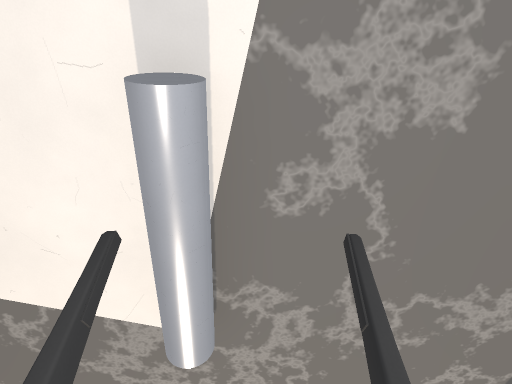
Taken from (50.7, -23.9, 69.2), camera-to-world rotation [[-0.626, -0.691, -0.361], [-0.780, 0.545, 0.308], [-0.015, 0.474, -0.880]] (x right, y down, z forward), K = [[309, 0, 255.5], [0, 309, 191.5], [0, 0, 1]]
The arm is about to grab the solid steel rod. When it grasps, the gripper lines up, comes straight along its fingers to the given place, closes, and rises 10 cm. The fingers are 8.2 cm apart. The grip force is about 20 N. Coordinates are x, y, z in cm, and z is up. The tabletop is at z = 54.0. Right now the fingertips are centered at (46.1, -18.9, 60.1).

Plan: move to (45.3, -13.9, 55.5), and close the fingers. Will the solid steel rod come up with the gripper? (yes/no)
yes

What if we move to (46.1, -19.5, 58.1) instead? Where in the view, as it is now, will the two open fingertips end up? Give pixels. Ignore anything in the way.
(148, 199) and (346, 201)

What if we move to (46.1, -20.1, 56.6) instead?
(167, 175) and (349, 177)
